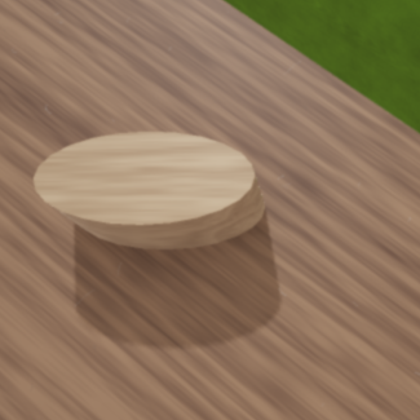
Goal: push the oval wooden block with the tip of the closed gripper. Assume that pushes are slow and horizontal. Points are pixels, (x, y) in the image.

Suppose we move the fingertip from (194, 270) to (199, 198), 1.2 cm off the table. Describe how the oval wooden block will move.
It slides, and turns counterclockwise by about 25° (seen from above).
